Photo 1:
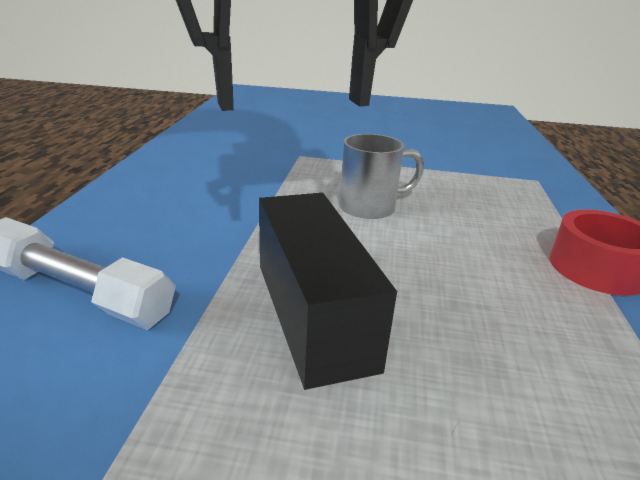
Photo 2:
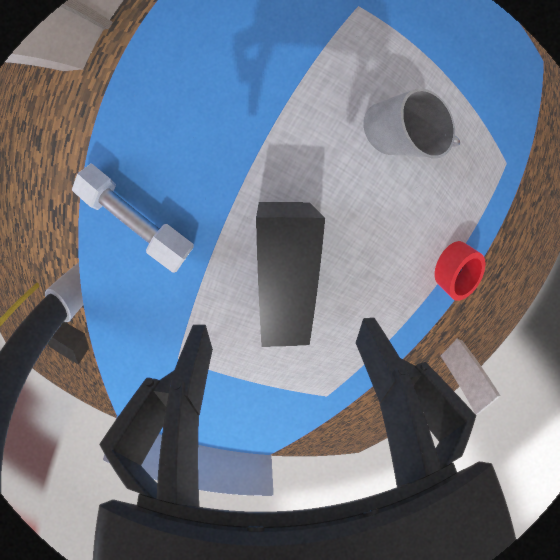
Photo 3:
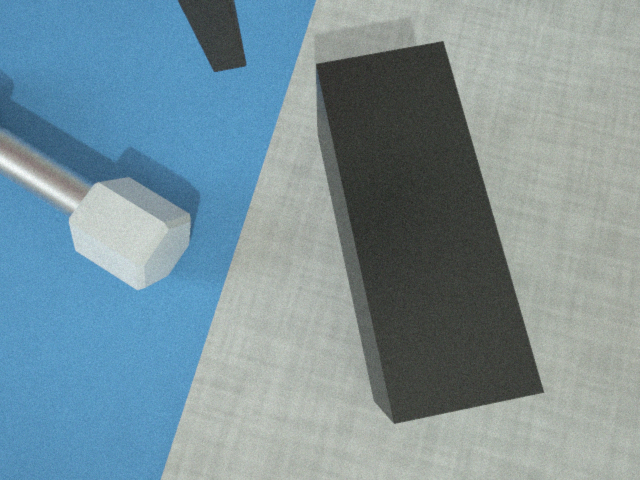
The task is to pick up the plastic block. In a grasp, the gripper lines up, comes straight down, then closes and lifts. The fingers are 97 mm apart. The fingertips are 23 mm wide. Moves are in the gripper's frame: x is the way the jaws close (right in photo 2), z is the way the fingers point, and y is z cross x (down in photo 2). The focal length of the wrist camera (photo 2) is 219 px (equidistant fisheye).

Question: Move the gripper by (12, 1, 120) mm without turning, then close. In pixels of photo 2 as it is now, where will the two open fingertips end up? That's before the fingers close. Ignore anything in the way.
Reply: (243, 257) and (330, 256)

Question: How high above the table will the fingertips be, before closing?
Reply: 57 mm

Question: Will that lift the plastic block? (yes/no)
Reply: yes
